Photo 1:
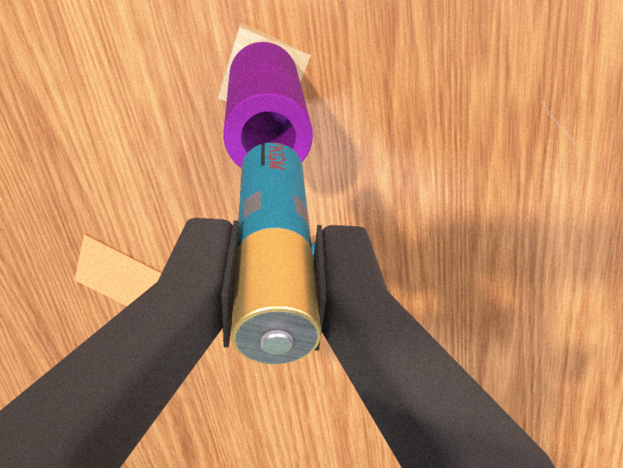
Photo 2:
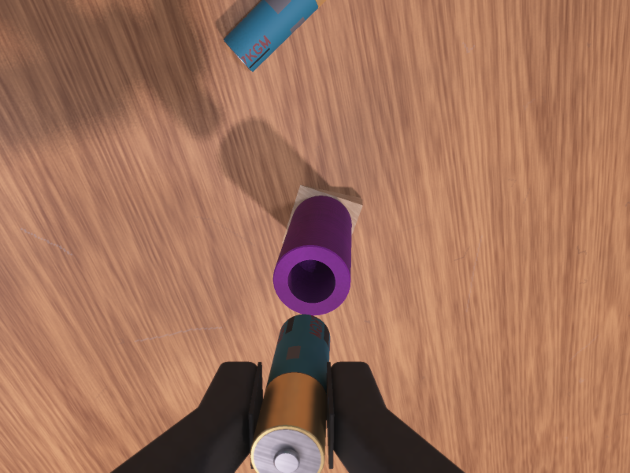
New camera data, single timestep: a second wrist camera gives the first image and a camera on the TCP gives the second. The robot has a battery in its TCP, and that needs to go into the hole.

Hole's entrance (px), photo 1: (268, 137)
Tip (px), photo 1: (272, 168)
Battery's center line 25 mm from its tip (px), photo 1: (274, 237)
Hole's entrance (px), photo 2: (311, 281)
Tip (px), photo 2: (304, 337)
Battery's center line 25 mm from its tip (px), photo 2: (297, 386)
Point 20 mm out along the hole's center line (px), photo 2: (306, 312)
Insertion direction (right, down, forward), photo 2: [0.08, -0.37, 0.93]
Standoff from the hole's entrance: 26.8 mm
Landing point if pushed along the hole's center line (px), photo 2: (312, 293)
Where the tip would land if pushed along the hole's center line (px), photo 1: (268, 124)

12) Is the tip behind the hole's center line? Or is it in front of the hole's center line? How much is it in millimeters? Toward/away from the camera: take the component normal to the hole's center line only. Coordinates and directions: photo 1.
4.1 mm in front

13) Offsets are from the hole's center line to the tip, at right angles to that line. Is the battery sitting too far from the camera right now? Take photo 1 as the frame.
No

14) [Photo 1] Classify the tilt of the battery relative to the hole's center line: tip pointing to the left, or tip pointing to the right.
Right

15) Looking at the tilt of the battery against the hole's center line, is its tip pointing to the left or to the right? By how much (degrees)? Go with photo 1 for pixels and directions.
2° right

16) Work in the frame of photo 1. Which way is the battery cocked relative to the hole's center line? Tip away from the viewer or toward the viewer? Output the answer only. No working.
Toward

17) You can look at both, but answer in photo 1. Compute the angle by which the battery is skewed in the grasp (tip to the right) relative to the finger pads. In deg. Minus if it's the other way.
-3

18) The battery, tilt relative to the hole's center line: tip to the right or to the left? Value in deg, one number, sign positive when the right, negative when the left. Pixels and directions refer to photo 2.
-1

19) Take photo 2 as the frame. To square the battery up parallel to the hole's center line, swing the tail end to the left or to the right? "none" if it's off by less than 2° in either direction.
none
